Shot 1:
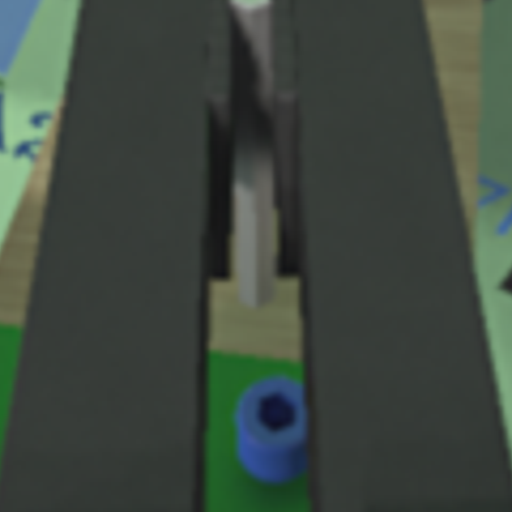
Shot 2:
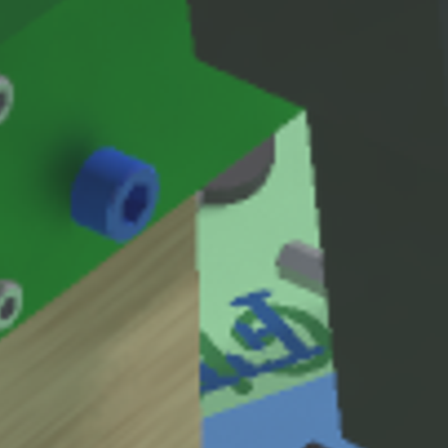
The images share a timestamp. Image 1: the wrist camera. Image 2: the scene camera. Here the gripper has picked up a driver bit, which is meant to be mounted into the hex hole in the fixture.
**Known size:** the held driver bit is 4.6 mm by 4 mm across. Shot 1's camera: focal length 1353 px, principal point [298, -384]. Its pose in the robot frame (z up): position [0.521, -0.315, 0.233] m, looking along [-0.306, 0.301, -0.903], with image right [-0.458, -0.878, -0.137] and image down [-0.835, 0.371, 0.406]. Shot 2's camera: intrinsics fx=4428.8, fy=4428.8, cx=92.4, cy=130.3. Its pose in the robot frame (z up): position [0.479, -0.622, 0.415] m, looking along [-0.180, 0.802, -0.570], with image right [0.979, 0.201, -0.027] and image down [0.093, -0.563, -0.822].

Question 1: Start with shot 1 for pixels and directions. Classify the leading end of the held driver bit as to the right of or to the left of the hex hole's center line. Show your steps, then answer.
Tip at [256, 292], hex hole at [276, 411]
Gap along the axis ≈ 19.4 mm
Pushed straight in, it lands at [258, 408]
Its miss has a component of 18.0 px left
Scale that way ≈ 8.47 px/mm
Offset = 18.0 / 8.47 = 2.1 mm
Answer: Left
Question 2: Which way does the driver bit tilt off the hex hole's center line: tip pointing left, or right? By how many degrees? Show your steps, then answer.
Tip at [256, 292]
30 mm back along its center line: [252, 87]
If it were straight, that would be at [252, 87]
The difference has a component of 0.0 px left
At about 9.69 px/mm, that's 0.0 / 9.69 = 0.0 mm
Its tail end leans asin(0.0 / 30) = 0° that way
Answer: 0 degrees
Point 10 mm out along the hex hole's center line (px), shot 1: [276, 353]
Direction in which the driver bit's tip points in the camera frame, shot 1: [0.00, 0.91, 0.41]
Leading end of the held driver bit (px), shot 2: [285, 257]
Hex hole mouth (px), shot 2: [135, 204]
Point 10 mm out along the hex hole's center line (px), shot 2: [206, 236]
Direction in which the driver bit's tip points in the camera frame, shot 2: [-0.78, -0.34, 0.53]
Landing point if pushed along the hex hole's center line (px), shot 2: [147, 195]
